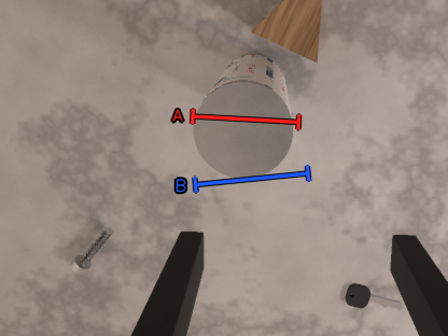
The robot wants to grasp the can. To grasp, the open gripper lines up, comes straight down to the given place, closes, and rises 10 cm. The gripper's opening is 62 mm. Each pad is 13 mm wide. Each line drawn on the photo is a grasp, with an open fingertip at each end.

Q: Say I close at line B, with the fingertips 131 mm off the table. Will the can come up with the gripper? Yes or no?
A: No
